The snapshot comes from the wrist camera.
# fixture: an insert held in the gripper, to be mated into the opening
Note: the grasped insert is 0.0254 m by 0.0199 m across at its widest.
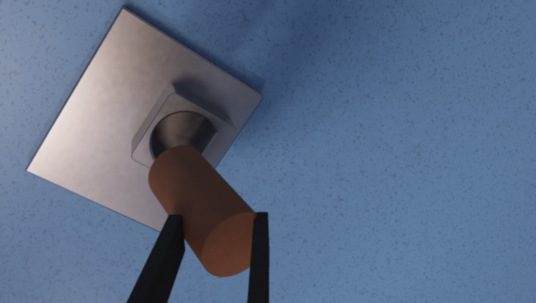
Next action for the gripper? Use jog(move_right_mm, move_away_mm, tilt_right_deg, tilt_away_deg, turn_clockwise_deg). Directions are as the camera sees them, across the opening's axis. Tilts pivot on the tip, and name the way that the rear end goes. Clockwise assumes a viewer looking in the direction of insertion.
jog(5.0, -6.0, -16, -10, 37)
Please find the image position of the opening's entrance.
(185, 144)
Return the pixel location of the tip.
(178, 173)
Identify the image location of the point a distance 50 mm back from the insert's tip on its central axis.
(236, 244)
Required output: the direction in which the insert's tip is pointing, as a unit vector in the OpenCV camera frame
[-0.51, -0.44, 0.74]
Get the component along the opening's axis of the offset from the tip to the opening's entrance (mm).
14.9 mm
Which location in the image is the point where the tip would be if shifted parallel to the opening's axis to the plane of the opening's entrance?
(176, 159)
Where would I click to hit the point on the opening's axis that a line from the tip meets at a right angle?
(188, 157)
